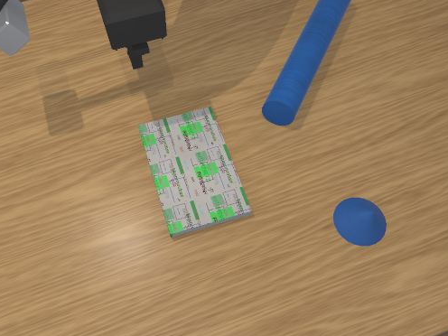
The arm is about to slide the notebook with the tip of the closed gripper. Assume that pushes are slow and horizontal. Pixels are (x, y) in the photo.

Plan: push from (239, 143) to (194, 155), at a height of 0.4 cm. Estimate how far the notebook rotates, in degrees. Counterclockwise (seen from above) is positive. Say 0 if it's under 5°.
7
